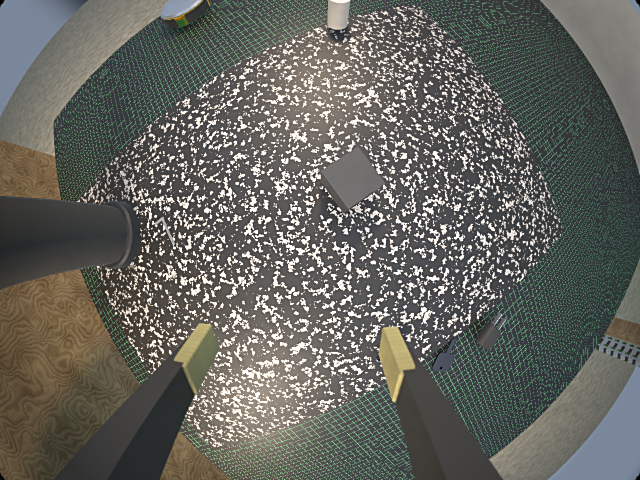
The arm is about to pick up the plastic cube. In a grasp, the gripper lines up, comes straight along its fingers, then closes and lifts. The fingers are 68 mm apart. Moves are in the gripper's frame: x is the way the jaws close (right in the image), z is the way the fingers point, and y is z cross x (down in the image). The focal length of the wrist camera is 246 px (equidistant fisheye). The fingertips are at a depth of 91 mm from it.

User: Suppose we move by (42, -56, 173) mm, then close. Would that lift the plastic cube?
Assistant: Yes

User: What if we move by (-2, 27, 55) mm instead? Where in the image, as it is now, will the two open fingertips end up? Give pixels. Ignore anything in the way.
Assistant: (250, 320) and (354, 321)

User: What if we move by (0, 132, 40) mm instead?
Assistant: (269, 425) and (349, 426)

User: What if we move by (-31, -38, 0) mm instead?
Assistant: (136, 250) and (299, 252)

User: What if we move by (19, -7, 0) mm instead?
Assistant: (255, 327) and (426, 323)
